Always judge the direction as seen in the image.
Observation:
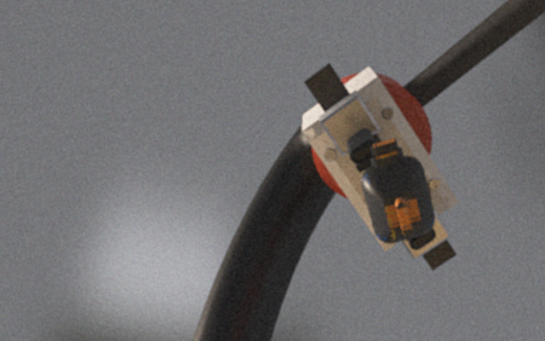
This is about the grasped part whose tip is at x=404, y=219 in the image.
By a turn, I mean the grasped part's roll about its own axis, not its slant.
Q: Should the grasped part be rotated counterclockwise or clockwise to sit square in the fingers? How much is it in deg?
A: counterclockwise, 19°
